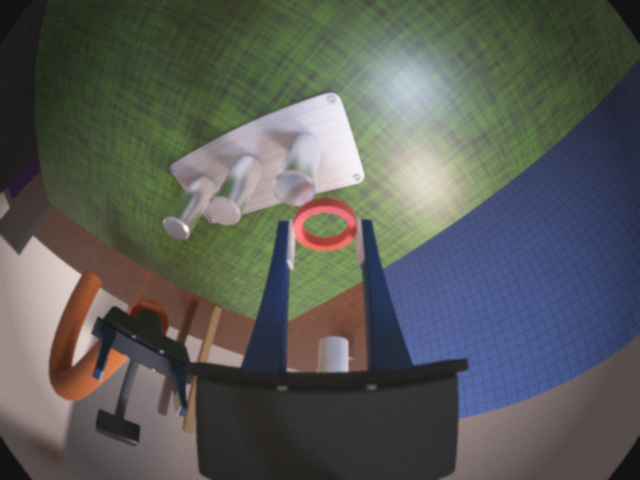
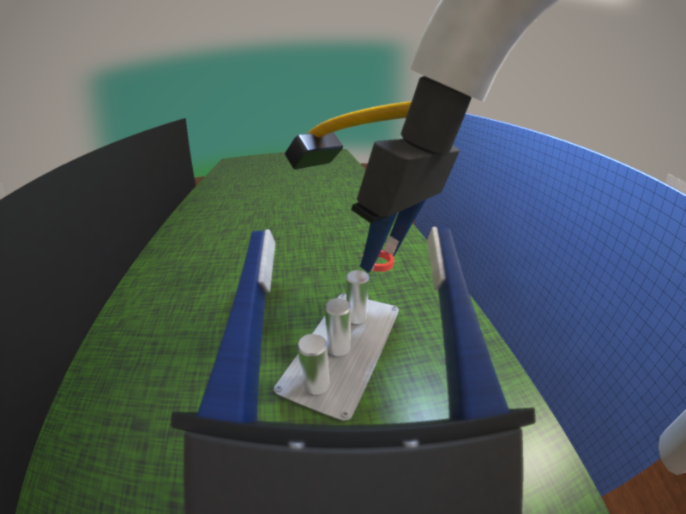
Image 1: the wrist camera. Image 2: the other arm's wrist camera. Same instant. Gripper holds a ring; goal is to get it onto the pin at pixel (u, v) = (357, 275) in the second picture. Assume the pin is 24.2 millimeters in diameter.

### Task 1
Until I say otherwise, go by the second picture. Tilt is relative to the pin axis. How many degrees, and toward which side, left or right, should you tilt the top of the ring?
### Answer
4 degrees, left

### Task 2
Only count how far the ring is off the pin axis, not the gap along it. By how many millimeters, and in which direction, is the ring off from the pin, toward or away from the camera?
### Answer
7.6 mm away from the camera

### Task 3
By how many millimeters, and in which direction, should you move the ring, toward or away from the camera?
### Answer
7.6 mm toward the camera

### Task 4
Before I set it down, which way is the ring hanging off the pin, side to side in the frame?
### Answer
Right

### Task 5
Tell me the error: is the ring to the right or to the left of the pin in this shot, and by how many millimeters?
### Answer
To the right, 20.0 millimeters
